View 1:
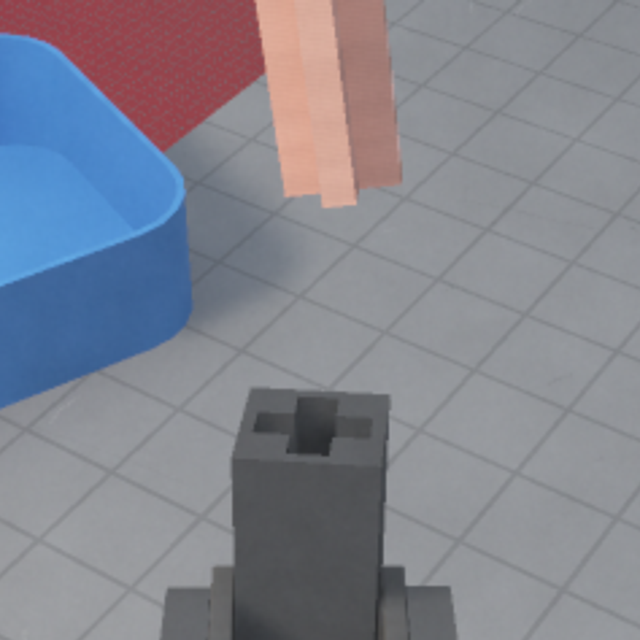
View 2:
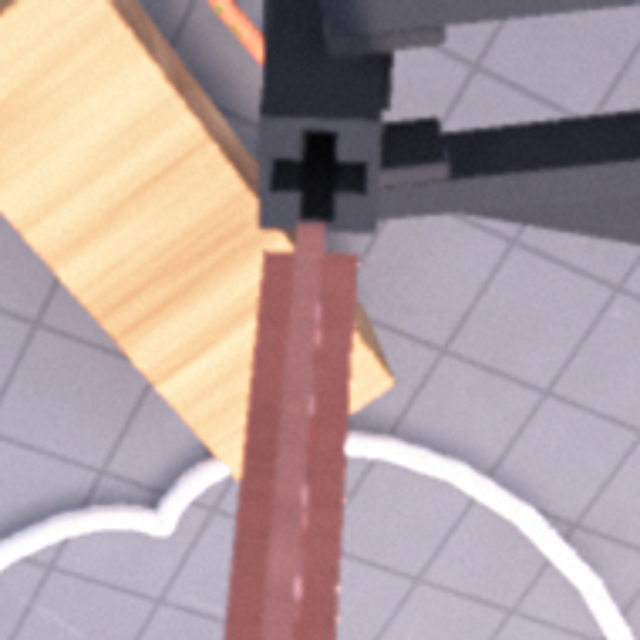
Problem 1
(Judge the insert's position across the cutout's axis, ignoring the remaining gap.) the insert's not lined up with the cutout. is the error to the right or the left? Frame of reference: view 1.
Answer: to the right
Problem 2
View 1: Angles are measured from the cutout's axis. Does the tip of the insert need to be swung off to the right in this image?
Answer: No.
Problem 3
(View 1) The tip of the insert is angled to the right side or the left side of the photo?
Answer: It is angled to the right side.
